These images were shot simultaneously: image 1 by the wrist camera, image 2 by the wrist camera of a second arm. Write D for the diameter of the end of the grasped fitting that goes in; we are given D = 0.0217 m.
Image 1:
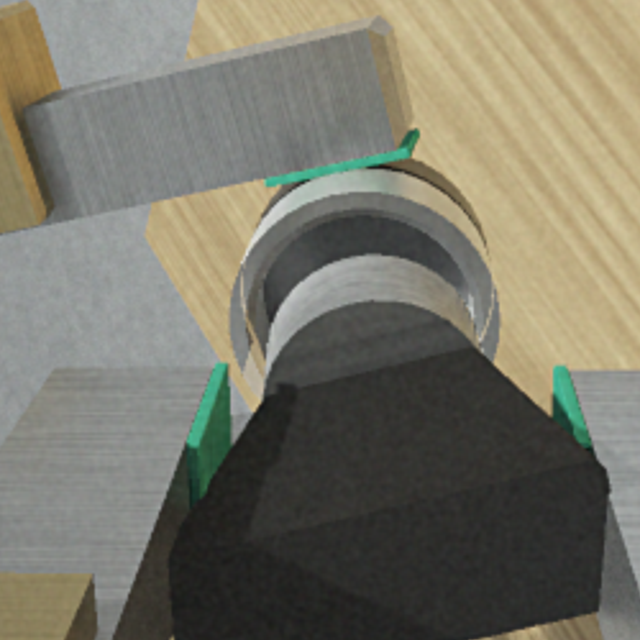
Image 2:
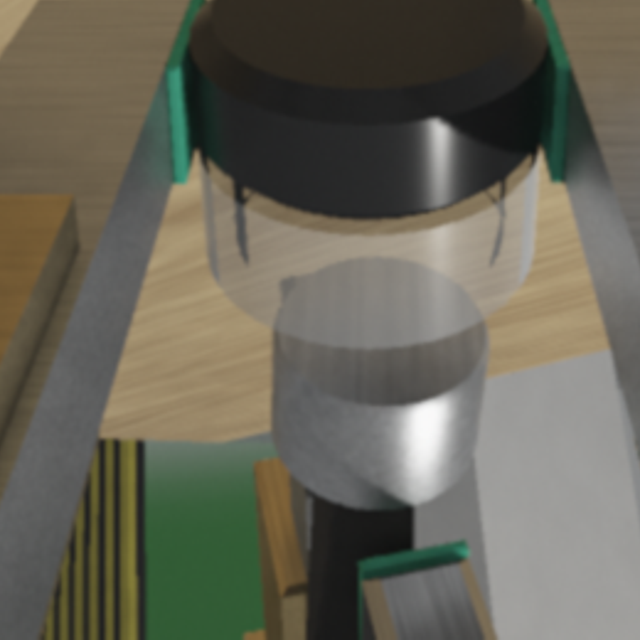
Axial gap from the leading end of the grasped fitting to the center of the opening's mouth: 12.6 mm
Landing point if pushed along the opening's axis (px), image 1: [375, 312]

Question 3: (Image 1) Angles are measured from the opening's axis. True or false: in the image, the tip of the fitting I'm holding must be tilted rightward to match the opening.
True
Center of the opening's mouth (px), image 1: [364, 324]
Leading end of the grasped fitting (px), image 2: [381, 326]
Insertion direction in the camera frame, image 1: [0.00, -0.37, 0.93]
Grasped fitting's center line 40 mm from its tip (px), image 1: [391, 557]
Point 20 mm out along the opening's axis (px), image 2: [370, 393]
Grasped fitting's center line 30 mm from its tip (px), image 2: [366, 524]
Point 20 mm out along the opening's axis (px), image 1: [358, 391]
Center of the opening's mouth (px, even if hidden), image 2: [369, 234]

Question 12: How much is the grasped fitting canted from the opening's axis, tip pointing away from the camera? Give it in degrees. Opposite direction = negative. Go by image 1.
-2

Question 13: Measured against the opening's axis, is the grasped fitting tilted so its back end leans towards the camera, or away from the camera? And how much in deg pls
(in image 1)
Away, 2°
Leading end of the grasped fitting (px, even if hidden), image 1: [373, 351]
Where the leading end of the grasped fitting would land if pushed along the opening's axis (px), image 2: [381, 224]

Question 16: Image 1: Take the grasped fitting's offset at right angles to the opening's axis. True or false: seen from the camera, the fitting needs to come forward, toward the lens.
False

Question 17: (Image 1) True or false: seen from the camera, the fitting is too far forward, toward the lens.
True
